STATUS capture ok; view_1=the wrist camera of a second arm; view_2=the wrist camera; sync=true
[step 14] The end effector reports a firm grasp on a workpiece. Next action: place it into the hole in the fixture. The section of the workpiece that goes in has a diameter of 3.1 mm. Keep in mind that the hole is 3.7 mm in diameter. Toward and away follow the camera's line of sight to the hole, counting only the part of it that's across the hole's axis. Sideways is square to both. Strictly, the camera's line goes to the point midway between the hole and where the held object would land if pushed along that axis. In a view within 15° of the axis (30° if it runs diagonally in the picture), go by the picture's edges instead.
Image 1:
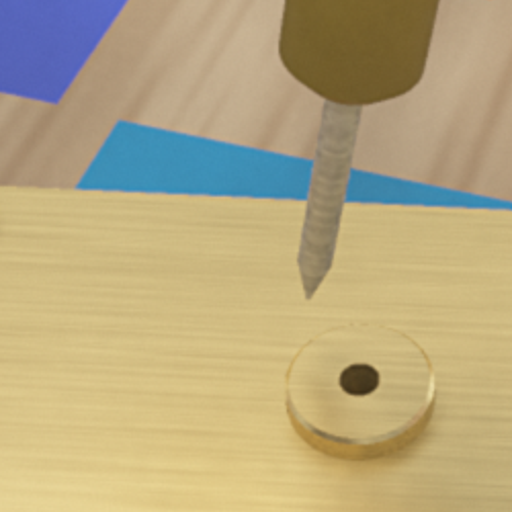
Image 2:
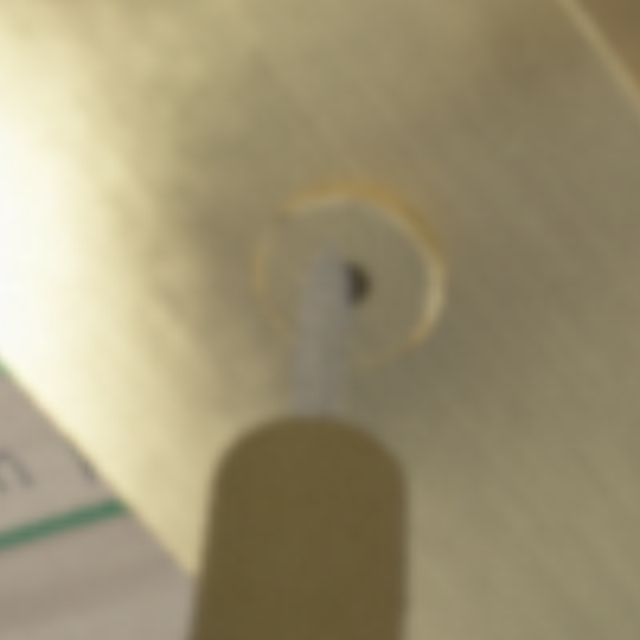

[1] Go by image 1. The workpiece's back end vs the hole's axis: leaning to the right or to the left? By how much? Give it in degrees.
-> Right, 11 deg
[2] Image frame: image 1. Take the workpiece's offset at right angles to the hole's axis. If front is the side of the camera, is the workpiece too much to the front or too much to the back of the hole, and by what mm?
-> Too much to the back, 4.9 mm.
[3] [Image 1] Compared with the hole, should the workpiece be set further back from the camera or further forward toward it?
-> Further forward
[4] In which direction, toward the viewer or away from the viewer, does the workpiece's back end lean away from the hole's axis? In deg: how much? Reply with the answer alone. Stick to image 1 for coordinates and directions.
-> Away, 4 deg
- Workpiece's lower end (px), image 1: (308, 298)
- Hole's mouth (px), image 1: (359, 379)
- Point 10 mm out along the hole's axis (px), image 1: (354, 308)
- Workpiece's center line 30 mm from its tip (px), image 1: (357, 27)
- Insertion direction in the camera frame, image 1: [0.00, 0.71, 0.71]
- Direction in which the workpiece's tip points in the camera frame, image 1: [-0.18, 0.75, 0.64]
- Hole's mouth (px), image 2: (345, 283)
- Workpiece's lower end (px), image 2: (329, 243)
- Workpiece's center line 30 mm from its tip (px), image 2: (306, 525)
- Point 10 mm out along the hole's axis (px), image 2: (313, 351)
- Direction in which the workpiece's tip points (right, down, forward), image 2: [0.07, -0.58, 0.81]
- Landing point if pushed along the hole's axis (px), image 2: (349, 205)
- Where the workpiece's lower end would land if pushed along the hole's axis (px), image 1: (312, 341)
